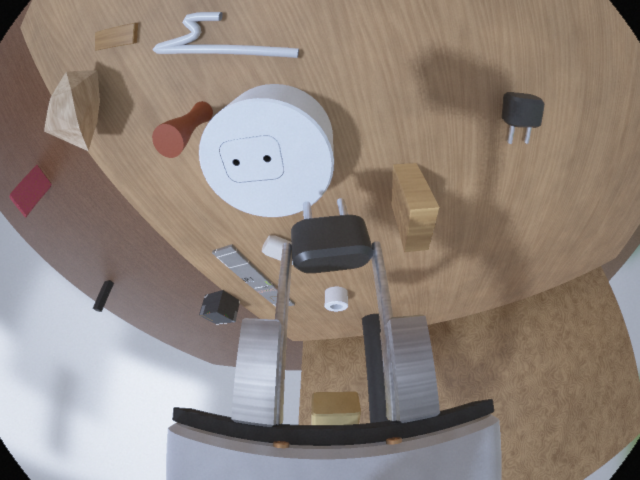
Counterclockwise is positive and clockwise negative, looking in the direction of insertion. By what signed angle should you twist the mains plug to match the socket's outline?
+3°
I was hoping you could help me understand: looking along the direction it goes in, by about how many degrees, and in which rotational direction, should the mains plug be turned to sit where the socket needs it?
3° counterclockwise
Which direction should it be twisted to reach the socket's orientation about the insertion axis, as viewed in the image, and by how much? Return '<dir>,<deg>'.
counterclockwise,3
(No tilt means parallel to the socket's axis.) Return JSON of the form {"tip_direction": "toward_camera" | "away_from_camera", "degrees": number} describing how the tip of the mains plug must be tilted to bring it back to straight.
{"tip_direction": "away_from_camera", "degrees": 3}
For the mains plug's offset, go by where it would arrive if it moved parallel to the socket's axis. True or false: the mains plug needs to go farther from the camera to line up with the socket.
False
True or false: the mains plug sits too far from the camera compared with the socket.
True
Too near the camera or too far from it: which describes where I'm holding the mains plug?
Too far from it.
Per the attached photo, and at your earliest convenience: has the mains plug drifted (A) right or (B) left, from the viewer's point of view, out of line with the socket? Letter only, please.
A
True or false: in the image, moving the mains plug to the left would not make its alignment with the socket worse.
True
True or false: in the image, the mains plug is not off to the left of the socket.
True
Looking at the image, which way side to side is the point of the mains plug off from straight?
Left
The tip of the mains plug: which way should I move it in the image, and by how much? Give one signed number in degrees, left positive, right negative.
-9°
